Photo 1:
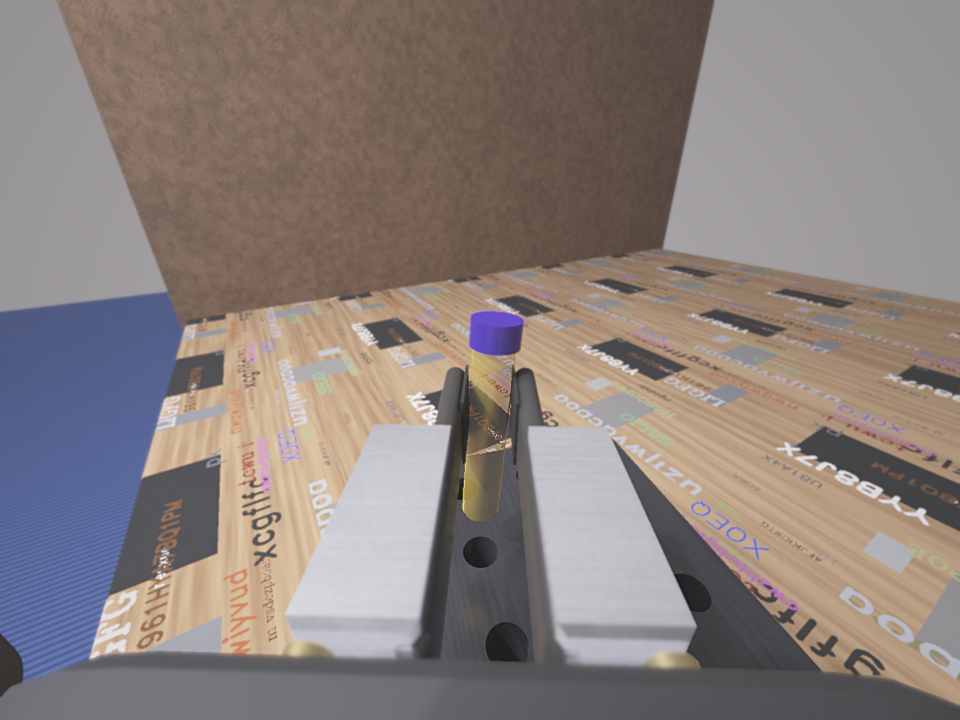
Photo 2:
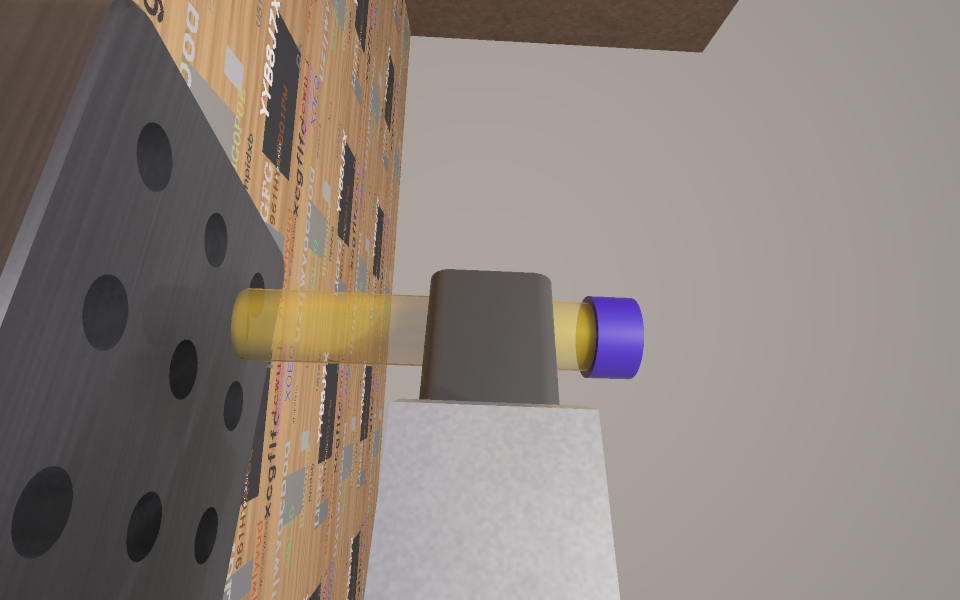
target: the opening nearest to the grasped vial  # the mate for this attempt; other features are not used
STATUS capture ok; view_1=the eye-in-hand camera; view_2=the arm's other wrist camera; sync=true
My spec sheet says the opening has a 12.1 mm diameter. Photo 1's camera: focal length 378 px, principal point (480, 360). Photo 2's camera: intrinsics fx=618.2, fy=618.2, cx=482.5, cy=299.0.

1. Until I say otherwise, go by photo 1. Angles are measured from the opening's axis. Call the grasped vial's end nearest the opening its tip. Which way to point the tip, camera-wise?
Away from the camera.
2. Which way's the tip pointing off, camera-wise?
Toward the camera.
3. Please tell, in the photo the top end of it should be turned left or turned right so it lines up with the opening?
left
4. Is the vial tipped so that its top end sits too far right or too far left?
right
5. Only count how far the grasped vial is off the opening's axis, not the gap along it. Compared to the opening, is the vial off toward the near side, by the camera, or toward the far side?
Toward the near side, 0.9 mm.
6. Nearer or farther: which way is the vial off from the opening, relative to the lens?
Nearer
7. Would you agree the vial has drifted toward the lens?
Yes
